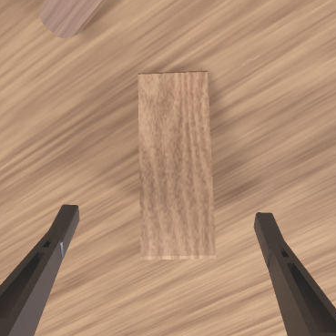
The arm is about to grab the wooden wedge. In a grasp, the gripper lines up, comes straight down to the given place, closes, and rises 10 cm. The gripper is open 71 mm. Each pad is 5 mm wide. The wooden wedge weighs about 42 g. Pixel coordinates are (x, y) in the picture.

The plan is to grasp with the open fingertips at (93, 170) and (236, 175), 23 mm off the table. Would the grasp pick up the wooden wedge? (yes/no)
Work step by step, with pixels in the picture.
Way in: clear.
The fingers overlap it by 10 mm from their tips.
Width at the pads: 35 mm
Once gripped, the pads press on it head-on.
Weight: about 42 g
Center of mass: (176, 174), 4 mm horizontally from the middle of where it's gripped
The pads can hold that.
Answer: yes
